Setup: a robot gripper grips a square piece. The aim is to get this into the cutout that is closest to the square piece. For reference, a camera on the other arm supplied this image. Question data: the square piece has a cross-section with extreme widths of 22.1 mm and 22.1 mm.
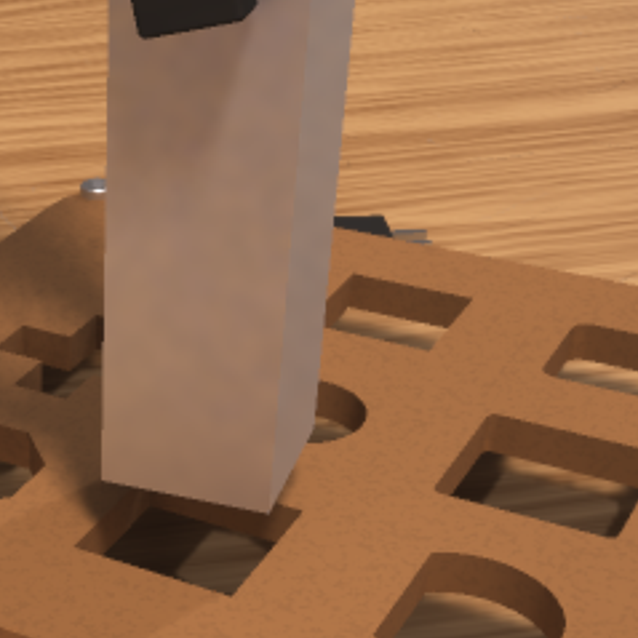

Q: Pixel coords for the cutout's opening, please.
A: [189, 528]
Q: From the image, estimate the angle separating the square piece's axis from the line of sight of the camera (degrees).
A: 58°
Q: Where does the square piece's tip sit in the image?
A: [209, 453]
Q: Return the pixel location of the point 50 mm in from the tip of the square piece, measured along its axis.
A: [229, 87]
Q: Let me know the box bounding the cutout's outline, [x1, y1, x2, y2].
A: [73, 468, 303, 597]
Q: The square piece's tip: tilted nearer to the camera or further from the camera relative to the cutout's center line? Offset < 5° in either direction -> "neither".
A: neither
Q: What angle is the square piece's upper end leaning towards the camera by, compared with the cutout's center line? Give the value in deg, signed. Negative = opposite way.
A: 1
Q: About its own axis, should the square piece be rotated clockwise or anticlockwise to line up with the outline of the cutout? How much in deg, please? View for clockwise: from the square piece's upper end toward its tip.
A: clockwise, 8°
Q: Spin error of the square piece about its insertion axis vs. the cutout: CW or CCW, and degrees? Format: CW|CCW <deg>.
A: CCW 8
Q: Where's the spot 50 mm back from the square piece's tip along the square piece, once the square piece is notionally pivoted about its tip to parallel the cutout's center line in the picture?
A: [230, 86]
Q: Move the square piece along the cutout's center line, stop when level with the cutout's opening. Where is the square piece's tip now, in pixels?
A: [206, 509]
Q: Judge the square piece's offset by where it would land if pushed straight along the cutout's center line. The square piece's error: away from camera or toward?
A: Away from the camera.
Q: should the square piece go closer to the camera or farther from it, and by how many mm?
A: closer to the camera, 4.9 mm
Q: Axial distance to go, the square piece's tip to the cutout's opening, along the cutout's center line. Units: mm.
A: 8.8 mm
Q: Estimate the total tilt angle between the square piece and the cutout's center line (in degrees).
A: 1°
